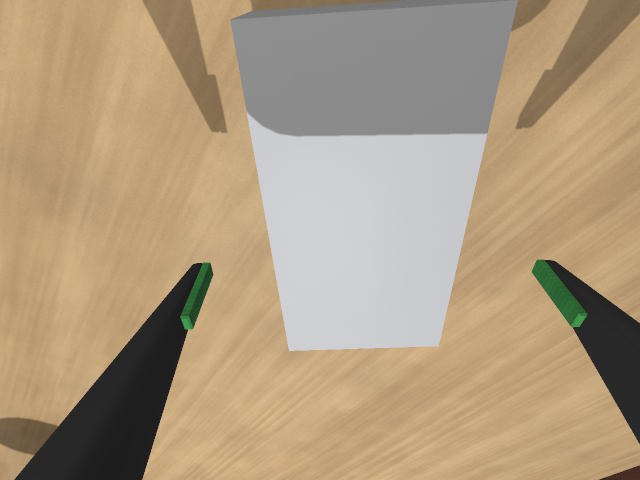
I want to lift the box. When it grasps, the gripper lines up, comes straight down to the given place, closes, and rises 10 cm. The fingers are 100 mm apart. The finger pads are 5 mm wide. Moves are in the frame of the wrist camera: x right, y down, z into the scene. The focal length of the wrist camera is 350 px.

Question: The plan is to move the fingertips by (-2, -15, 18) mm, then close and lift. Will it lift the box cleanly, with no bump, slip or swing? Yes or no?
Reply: Yes

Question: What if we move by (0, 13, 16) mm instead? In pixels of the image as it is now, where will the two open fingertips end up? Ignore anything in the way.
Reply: (225, 299) and (506, 297)

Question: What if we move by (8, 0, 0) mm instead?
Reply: (237, 267) and (558, 265)
